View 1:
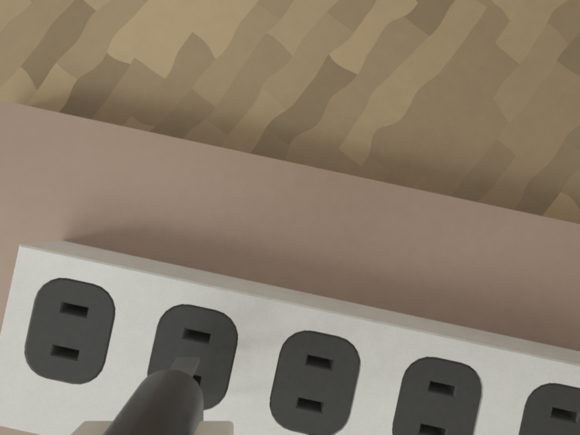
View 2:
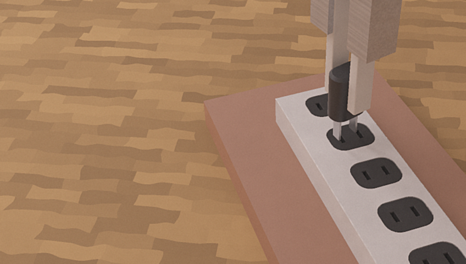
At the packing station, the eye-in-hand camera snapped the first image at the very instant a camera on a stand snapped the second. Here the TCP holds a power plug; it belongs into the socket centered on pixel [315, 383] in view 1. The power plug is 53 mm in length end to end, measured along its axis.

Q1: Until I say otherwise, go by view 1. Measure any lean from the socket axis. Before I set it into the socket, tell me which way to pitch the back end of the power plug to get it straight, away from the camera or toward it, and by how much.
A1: Toward the camera by 2.1°
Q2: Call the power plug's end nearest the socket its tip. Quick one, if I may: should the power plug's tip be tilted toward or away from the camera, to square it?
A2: Away
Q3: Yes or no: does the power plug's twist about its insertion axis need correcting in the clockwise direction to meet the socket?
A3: Yes
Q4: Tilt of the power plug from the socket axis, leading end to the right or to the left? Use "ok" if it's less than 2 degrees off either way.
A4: Left
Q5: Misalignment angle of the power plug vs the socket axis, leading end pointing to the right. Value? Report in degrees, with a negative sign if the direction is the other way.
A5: -3.0
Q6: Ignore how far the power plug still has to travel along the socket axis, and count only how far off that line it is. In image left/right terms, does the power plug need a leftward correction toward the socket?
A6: No
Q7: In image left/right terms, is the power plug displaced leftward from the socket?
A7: Yes
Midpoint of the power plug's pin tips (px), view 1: [188, 381]
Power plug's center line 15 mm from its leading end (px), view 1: [174, 410]
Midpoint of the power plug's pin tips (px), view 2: [344, 133]
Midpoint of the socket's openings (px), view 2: [376, 172]
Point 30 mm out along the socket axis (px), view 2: [380, 135]
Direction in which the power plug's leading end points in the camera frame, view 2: [0.07, 0.72, 0.69]
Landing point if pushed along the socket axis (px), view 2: [344, 139]
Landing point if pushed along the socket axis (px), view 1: [192, 374]
